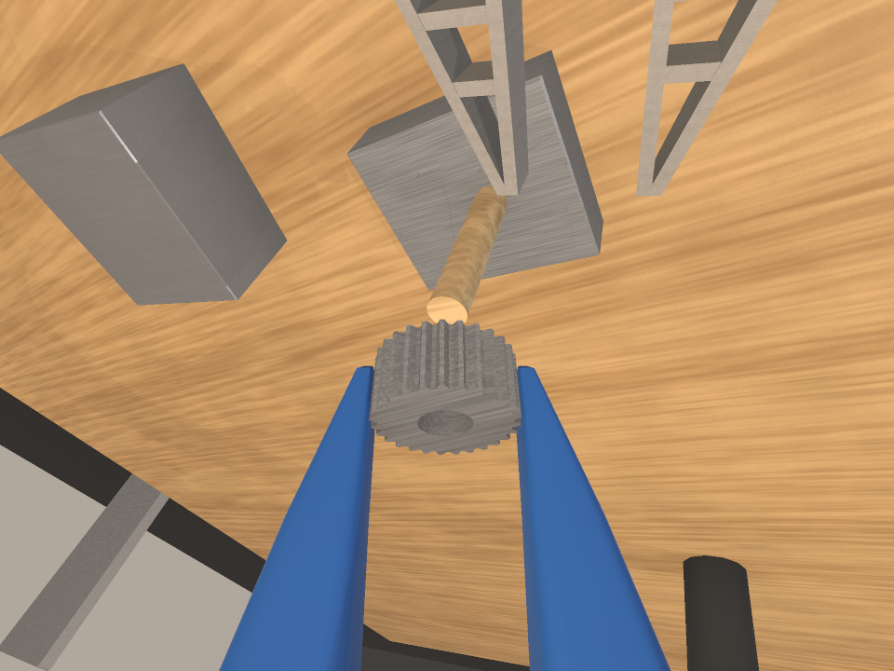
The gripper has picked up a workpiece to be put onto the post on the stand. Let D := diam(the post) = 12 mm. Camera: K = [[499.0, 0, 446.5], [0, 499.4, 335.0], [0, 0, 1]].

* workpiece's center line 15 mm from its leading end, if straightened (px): [427, 411]
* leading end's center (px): [445, 362]
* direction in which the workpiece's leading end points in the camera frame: [0.00, -0.80, 0.60]
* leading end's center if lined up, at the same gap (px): [424, 369]
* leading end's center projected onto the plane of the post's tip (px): [466, 304]

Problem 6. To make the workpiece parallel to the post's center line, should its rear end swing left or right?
left

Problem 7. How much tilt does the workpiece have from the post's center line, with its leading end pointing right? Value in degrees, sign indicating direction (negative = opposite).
-17
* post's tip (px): [446, 312]

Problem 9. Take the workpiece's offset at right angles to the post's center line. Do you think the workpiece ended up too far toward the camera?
Yes

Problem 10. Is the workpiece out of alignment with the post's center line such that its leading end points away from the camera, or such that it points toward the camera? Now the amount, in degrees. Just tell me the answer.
toward, 3°
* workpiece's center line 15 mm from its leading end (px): [445, 417]
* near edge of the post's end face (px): [452, 298]
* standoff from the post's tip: 22 mm
